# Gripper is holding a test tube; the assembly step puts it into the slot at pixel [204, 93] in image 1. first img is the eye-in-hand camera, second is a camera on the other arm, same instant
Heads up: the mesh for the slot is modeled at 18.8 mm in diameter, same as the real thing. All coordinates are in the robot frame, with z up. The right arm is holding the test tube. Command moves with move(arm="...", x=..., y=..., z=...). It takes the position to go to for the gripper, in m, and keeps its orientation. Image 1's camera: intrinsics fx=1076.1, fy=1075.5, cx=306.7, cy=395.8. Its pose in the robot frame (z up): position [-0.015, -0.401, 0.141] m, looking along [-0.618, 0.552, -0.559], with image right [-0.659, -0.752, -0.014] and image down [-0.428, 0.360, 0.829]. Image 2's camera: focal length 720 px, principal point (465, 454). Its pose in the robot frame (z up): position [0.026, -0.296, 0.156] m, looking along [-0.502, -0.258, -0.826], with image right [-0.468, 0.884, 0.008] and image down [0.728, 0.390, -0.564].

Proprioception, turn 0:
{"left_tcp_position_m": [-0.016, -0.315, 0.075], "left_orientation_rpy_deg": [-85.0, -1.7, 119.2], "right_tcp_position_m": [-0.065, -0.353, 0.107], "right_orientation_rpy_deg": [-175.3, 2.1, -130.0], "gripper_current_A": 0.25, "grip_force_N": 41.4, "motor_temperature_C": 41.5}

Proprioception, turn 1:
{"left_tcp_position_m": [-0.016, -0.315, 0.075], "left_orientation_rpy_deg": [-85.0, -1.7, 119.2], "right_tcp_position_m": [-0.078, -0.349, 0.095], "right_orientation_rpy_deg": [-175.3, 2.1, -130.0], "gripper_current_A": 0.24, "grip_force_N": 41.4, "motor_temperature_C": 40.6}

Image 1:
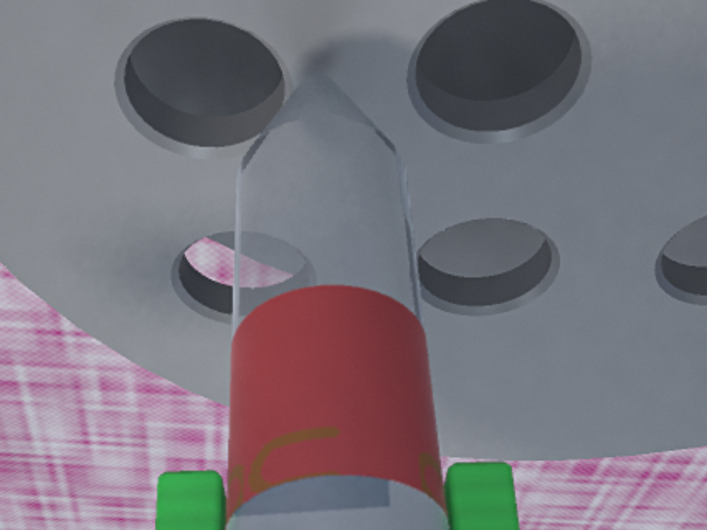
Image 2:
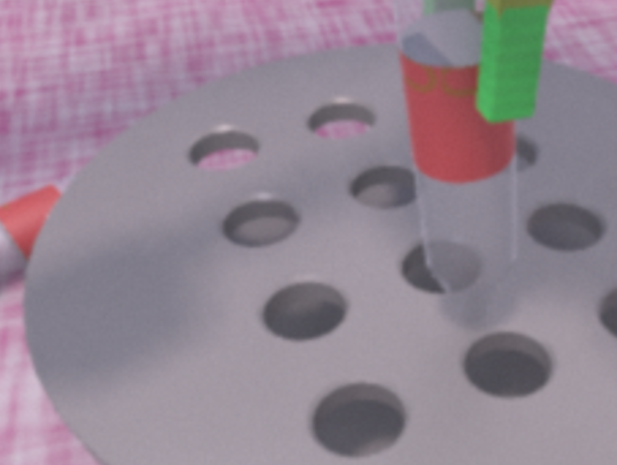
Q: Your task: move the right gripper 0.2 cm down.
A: move(arm="right", x=-0.078, y=-0.349, z=0.093)

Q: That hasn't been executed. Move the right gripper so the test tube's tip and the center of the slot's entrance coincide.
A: move(arm="right", x=-0.071, y=-0.337, z=0.093)
